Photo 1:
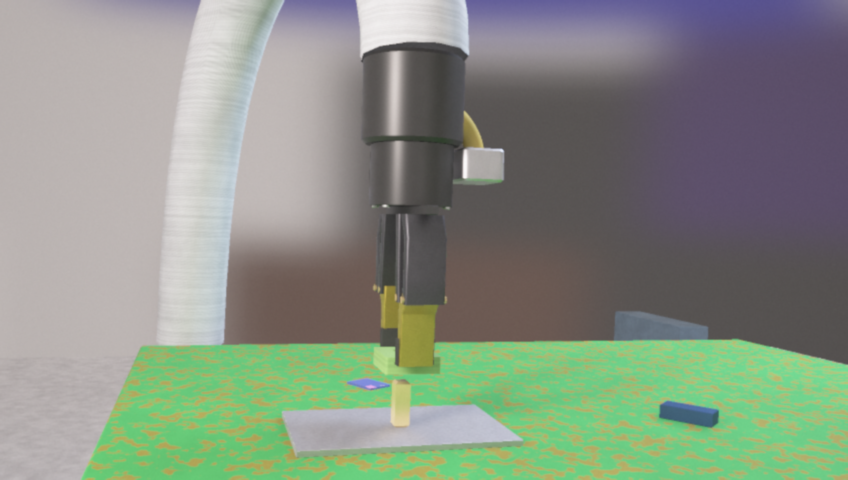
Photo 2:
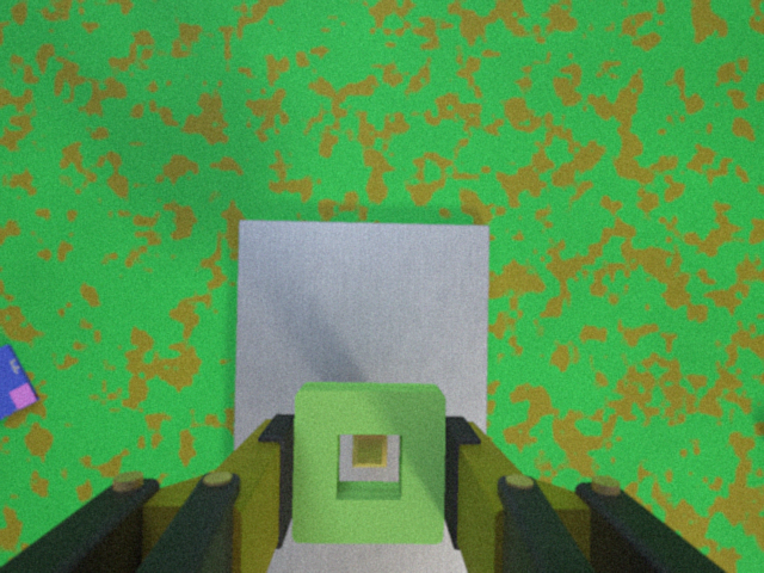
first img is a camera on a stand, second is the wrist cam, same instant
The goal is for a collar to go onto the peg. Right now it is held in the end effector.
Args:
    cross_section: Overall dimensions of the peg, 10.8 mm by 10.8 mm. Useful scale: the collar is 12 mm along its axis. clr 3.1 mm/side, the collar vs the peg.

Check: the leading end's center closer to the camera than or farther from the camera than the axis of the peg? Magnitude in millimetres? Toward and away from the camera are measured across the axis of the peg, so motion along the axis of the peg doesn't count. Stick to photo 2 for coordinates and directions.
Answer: 3 mm closer
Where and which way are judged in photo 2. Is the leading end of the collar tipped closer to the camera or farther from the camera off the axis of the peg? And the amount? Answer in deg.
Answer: 0 degrees
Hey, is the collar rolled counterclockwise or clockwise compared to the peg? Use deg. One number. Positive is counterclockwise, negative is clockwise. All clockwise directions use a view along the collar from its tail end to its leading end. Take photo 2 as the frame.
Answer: 0
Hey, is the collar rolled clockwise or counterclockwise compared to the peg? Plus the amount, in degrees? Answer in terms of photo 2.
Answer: 0 degrees
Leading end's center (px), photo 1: (406, 368)
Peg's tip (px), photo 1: (401, 380)
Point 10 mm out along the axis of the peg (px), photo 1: (402, 366)
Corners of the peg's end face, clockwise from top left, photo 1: (395, 379), (405, 379), (408, 381), (397, 381)
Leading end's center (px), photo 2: (369, 451)
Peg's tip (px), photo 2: (369, 451)
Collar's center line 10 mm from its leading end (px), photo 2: (369, 464)
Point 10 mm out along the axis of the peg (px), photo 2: (369, 463)
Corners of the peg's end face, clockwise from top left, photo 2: (357, 439), (382, 439), (381, 464), (357, 463)
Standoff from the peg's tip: 8 mm
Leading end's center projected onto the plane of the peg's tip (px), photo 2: (369, 442)
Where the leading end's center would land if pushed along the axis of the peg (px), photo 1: (405, 380)
